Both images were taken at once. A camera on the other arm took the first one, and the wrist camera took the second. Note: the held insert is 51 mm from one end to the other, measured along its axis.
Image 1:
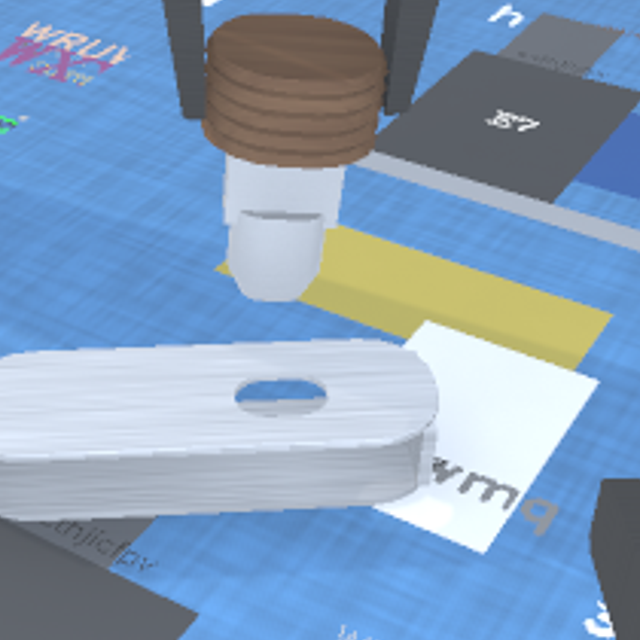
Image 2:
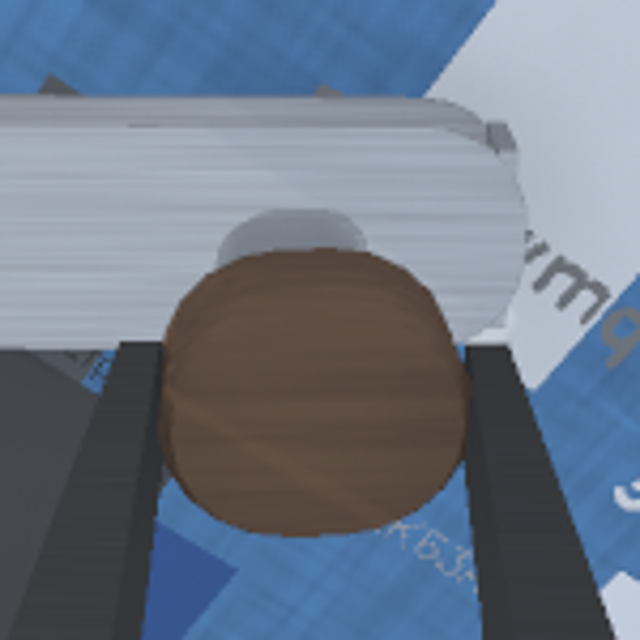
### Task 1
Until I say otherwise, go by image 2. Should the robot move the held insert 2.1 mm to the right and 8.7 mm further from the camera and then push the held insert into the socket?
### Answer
No. Tilt the held insert's tail end 5° to the left, pivoting on its tip. Then make that move, and slide it straight in.
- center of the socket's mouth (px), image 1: (281, 394)
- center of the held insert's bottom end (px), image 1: (270, 288)
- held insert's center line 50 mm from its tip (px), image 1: (297, 49)
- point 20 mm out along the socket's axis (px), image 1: (282, 317)
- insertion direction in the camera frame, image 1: [-0.01, 0.69, 0.73]
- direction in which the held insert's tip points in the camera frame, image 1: [-0.10, 0.67, 0.74]
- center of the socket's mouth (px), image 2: (300, 254)
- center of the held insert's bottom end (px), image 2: (285, 247)
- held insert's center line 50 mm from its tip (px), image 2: (318, 429)
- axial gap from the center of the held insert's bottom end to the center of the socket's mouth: 21.1 mm
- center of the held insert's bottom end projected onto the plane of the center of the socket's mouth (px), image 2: (288, 198)
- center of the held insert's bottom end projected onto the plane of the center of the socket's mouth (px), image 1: (270, 369)
